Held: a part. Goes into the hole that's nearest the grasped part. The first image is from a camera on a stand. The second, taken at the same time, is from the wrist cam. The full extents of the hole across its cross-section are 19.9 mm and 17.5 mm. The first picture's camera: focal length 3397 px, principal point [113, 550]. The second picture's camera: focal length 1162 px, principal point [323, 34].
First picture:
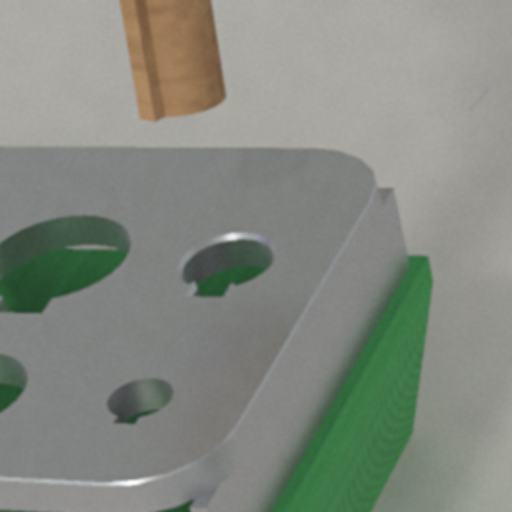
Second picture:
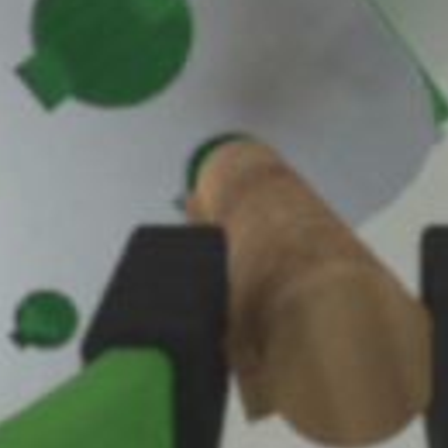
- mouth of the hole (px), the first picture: [226, 260]
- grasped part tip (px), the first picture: [185, 101]
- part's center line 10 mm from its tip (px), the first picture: [176, 50]
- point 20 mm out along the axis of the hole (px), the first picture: [204, 170]
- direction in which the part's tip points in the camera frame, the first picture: [0.16, 0.88, 0.44]
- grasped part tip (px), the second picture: [244, 186]
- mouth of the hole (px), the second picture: [232, 181]
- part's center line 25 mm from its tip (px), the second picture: [263, 217]
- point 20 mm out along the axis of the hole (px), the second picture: [228, 213]
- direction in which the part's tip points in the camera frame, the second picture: [-0.17, -0.04, 0.98]
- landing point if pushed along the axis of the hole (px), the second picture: [248, 141]
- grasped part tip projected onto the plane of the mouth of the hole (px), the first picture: [219, 239]
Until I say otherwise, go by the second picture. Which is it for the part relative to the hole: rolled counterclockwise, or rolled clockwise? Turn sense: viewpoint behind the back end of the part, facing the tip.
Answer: clockwise
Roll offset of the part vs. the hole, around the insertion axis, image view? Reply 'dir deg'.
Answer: cw 20.8
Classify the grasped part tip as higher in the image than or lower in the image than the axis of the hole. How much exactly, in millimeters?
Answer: 7.7 mm higher
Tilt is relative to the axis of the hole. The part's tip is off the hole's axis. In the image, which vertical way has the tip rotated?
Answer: Down
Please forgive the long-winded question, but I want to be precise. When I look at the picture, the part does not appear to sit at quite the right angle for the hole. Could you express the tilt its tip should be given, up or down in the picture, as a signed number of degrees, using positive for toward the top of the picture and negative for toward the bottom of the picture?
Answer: +6.1°
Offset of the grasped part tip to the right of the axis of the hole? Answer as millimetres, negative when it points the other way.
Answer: 3.1
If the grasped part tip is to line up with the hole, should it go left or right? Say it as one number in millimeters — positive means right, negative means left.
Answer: -3.1
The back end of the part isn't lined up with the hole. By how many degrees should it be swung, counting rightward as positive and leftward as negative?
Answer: -7.6°
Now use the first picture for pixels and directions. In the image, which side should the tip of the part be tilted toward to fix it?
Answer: Right
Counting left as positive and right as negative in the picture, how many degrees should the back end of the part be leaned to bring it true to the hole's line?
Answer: 4.3°
